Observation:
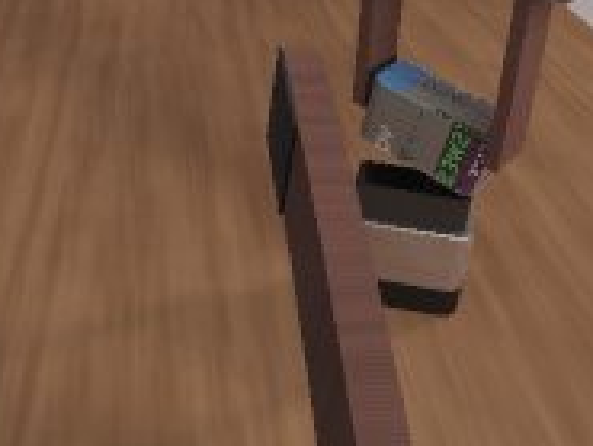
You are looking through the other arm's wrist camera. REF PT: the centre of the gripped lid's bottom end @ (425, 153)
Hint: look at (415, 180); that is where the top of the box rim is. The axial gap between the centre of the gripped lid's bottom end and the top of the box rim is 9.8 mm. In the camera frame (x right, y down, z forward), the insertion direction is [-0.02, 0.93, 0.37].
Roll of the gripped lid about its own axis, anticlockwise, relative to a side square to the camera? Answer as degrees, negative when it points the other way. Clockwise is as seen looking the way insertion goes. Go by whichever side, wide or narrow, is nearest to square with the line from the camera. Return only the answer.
-16.7

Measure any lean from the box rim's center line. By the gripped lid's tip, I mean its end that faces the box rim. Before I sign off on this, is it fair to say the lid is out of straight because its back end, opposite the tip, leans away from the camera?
No

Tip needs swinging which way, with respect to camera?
Toward the camera.

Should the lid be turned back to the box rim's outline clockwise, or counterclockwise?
counterclockwise

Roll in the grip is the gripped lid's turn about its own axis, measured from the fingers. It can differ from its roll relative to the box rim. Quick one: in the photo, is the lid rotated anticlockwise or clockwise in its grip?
It's rotated anticlockwise in its grip.

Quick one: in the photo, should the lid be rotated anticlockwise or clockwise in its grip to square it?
It should be rotated clockwise in its grip.

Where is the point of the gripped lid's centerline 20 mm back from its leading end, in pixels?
(444, 101)

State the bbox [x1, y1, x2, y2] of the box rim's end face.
[354, 159, 473, 202]

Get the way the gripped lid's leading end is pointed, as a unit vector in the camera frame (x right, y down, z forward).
[-0.13, 0.86, 0.49]

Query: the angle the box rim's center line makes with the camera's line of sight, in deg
60.6 degrees

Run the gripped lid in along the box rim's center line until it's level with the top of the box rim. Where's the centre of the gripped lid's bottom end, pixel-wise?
(421, 179)

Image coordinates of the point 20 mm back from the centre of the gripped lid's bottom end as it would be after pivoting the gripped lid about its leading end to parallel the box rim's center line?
(434, 96)
